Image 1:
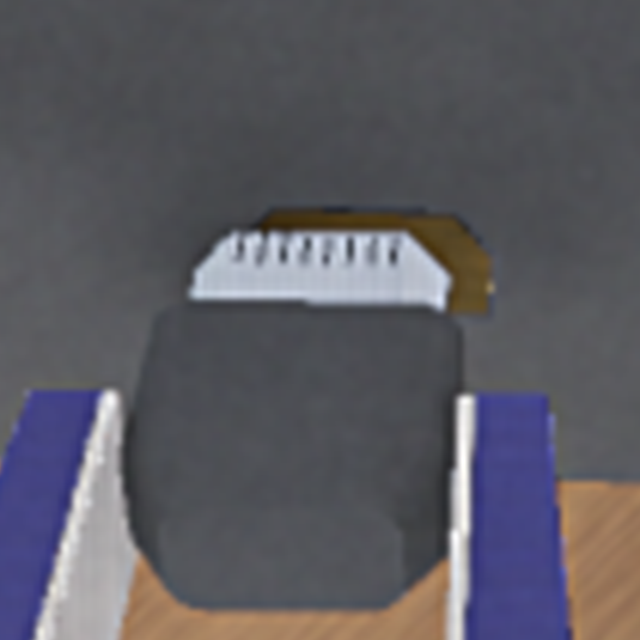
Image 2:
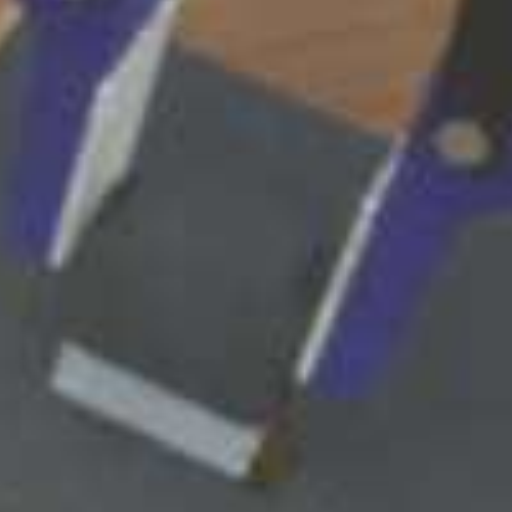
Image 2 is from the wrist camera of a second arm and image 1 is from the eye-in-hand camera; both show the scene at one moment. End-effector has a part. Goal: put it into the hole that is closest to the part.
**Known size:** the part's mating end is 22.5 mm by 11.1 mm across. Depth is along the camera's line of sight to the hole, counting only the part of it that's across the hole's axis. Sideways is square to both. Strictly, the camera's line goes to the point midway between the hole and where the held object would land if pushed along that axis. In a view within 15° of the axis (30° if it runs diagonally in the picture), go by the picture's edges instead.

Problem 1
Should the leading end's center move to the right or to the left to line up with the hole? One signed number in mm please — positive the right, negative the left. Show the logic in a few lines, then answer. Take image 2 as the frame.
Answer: Leading end at (163, 400), hole at (195, 415)
Gap along the axis ≈ 1.2 mm
Pushed straight in, it lands at (161, 406)
Its miss has a component of 34.9 px to the left
Scale that way ≈ 9.15 px/mm
Offset = 34.9 / 9.15 = 3.8 mm
=> 3.8
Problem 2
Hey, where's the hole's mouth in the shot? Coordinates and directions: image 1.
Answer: (364, 262)
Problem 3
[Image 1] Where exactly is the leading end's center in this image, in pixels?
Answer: (322, 280)
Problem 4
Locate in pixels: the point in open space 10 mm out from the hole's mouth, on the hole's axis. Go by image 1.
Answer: (354, 341)
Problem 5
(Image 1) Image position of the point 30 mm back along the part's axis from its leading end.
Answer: (283, 555)
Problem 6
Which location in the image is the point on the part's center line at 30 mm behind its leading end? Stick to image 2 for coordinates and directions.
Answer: (222, 223)
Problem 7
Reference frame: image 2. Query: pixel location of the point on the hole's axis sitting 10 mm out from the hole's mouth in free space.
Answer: (215, 358)
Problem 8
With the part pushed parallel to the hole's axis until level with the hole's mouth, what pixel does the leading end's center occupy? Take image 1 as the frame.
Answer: (324, 271)
